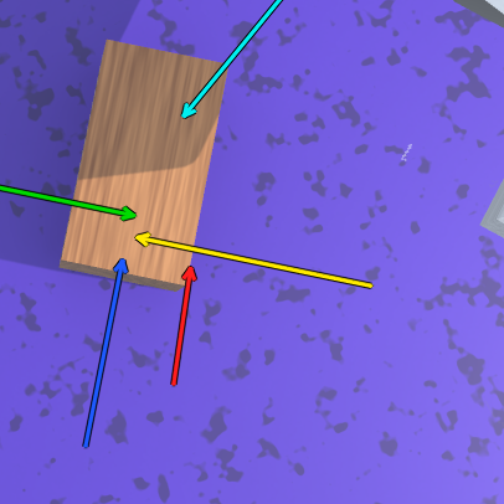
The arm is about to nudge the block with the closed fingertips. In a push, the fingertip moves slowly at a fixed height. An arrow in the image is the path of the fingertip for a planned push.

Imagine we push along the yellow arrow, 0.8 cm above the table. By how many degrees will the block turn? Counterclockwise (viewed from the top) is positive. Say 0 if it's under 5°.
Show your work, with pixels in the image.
The push goes from [370, 285] to [137, 237].
In the image, it goes mostly left.
The center of mass is at [141, 168].
The push's line passes below the center of mass.
Pushing left, below the center of mass, turns it clockwise.
Answer: -31
